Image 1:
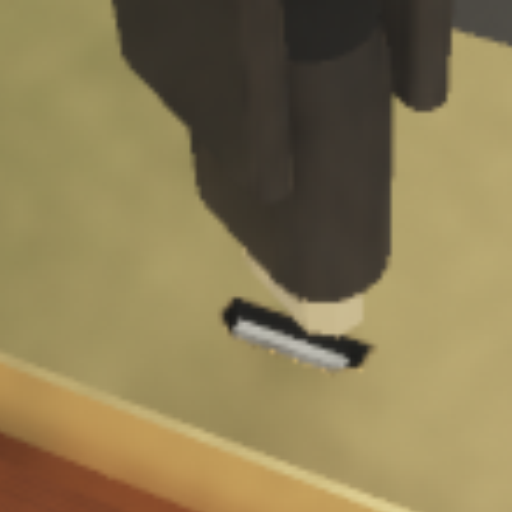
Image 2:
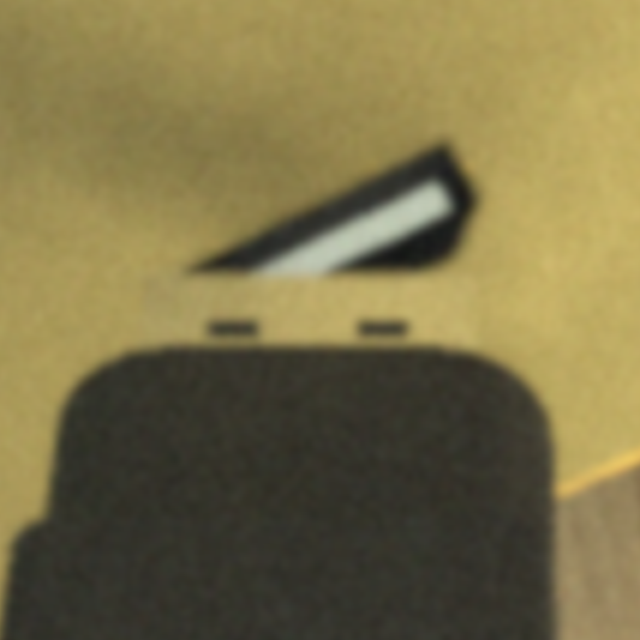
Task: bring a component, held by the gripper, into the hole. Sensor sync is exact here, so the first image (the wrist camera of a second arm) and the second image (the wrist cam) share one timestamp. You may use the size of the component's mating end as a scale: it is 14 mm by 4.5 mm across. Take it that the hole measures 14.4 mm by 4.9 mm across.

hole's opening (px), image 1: (291, 337)
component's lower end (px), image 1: (295, 285)
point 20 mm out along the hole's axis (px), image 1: (305, 160)
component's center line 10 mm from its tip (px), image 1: (290, 211)
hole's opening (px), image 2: (332, 256)
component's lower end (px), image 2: (313, 315)
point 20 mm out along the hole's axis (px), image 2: (266, 451)
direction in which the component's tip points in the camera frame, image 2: [0.00, -0.63, 0.77]
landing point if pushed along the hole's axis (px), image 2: (332, 257)
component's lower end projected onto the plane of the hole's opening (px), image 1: (291, 337)
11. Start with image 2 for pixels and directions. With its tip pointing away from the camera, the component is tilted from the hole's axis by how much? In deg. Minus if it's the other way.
-9
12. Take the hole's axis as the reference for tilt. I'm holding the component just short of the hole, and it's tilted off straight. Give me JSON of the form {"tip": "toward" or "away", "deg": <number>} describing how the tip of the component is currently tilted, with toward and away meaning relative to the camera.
{"tip": "toward", "deg": 9}
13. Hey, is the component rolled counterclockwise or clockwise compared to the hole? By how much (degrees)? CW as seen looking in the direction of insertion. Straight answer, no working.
29° clockwise
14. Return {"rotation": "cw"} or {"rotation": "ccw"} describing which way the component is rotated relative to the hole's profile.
{"rotation": "cw"}
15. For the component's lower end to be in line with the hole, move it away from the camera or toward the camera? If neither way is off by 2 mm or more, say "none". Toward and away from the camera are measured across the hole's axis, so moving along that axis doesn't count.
none
